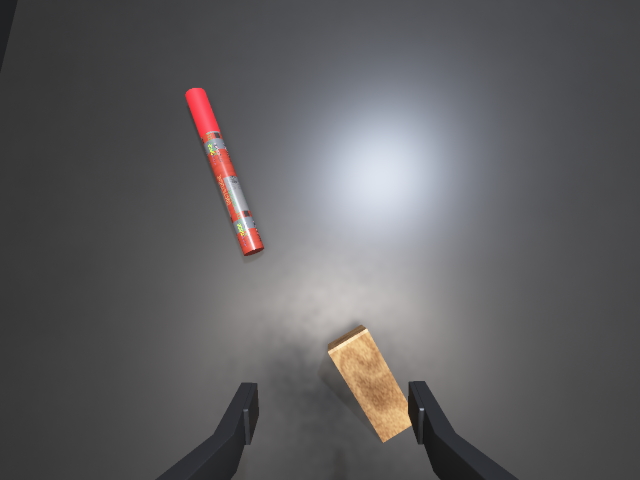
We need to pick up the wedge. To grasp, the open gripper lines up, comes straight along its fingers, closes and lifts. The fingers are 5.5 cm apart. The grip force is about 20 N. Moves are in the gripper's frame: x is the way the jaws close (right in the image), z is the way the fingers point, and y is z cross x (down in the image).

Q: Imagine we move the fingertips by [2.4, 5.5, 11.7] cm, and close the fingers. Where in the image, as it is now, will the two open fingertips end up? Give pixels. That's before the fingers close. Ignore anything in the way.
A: [327, 368] and [405, 367]

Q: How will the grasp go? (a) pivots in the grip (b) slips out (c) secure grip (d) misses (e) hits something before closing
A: c

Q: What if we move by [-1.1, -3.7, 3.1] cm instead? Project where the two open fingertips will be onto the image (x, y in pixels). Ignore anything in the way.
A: [243, 279] and [369, 276]
